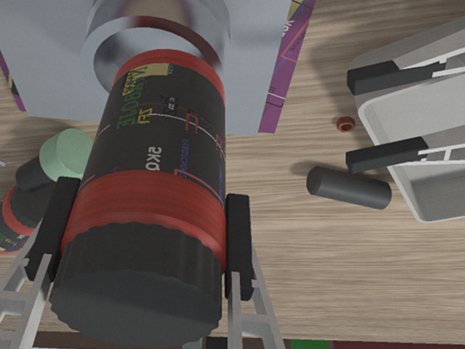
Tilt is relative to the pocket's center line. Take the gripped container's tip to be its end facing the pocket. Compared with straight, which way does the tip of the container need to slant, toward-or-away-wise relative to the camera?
Toward the camera
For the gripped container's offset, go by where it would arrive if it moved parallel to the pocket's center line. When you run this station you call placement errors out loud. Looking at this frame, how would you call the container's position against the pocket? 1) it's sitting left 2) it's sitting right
2
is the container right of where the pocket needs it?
yes
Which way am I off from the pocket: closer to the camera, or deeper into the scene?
Closer to the camera.
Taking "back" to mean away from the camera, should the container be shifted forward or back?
back
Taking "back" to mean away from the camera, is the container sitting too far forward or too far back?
too far forward
